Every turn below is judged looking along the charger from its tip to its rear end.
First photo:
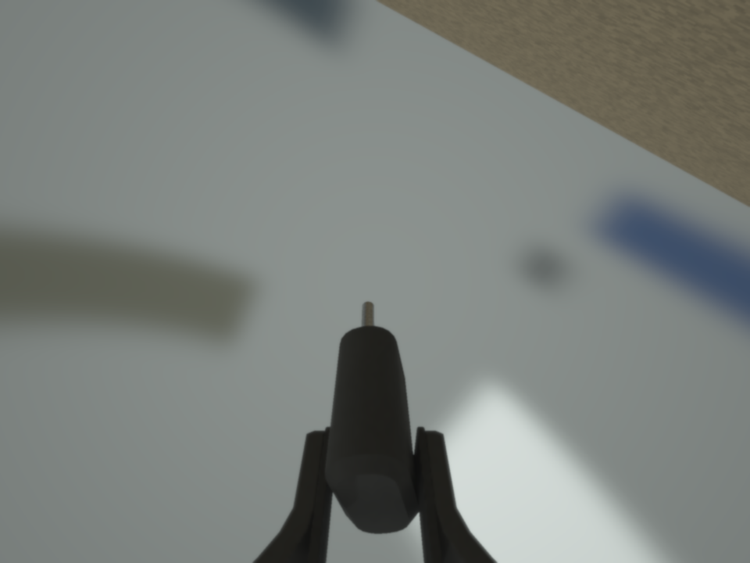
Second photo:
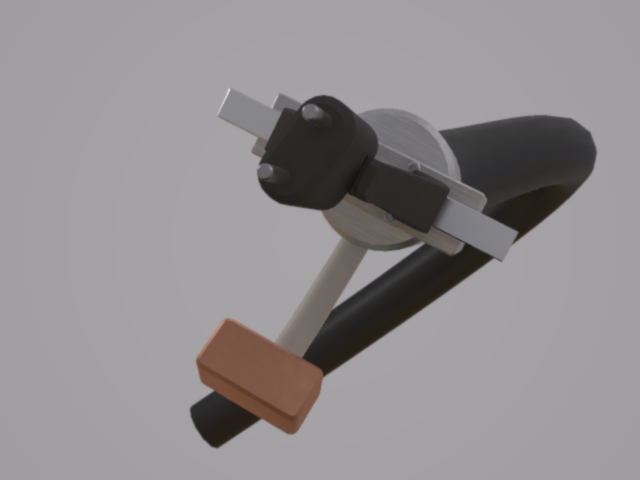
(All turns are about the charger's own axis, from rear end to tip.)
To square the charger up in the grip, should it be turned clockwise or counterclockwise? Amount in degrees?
Counterclockwise, 11.5 deg
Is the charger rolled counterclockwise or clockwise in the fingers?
Clockwise
